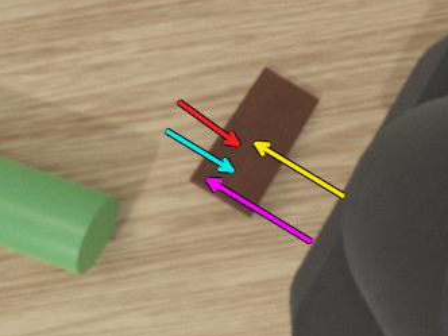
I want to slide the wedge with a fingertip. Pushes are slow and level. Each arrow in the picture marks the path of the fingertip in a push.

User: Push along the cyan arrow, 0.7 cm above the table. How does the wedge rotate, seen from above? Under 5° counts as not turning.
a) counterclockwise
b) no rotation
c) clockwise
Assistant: a
